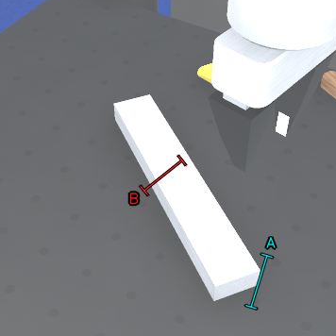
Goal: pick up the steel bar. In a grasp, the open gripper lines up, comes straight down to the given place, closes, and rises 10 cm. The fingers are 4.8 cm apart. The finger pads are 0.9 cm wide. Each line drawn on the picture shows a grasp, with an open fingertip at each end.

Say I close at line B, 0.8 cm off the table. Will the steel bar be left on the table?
Yes.
